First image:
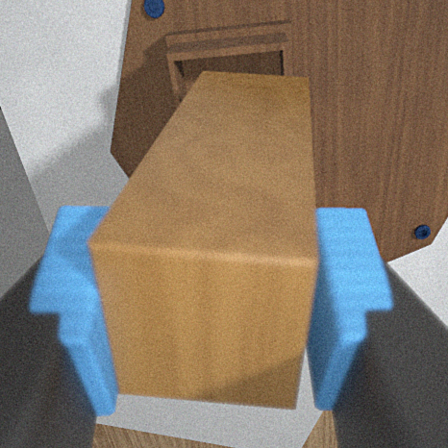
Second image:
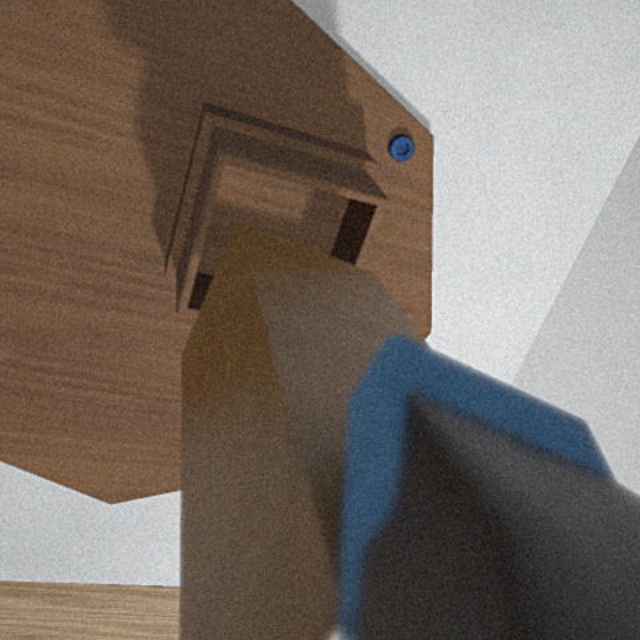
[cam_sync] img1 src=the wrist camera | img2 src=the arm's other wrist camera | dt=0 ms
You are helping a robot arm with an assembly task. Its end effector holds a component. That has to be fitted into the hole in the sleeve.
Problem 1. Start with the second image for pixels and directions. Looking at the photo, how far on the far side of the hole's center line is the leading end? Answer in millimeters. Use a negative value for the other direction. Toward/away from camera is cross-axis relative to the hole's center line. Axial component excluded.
4.0
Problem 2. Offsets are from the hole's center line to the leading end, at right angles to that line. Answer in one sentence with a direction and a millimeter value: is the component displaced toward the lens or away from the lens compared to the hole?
It is displaced 4.0 mm away from the lens.
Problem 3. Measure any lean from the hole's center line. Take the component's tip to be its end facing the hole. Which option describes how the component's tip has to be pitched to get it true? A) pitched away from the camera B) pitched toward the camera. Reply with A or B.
B
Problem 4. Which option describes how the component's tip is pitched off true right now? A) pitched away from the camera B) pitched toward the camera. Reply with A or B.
A
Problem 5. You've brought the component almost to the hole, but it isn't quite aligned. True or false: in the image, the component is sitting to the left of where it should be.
True
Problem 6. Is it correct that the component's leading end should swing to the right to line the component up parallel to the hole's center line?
Yes
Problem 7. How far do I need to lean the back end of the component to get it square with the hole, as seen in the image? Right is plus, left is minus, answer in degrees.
-2°
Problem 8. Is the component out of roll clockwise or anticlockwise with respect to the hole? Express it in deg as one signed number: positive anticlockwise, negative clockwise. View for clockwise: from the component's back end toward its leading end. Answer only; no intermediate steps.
-7
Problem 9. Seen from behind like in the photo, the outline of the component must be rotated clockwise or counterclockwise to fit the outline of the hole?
counterclockwise
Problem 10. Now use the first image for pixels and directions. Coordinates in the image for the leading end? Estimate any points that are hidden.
[253, 126]
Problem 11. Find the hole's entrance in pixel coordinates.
[233, 112]
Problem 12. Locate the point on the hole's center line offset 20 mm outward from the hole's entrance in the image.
[232, 136]
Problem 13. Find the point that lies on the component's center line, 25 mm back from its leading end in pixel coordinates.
[243, 167]
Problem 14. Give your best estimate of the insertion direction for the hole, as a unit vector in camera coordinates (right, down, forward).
[-0.01, -0.58, 0.81]
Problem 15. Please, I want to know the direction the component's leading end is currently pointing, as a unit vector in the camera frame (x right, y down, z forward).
[0.08, -0.61, 0.79]
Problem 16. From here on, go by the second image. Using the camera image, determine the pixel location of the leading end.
[278, 311]
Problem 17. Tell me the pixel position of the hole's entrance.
[282, 257]
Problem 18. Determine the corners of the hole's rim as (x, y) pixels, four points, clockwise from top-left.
[225, 163], [378, 205], [329, 335], [186, 308]
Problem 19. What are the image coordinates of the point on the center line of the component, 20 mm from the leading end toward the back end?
[297, 367]
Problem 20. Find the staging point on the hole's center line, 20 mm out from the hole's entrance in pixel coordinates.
[299, 310]
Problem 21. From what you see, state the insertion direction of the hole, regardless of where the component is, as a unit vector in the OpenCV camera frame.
[-0.24, -0.47, 0.85]
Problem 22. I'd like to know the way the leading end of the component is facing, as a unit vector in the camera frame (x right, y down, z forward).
[-0.25, -0.38, 0.89]
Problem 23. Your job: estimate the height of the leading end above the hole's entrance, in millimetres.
11.8 mm
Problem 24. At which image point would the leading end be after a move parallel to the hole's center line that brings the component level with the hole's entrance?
[270, 280]
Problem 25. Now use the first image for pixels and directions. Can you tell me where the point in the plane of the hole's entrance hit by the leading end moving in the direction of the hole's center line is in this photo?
[252, 113]
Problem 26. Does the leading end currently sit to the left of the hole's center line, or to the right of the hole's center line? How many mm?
Right, 5.1 mm
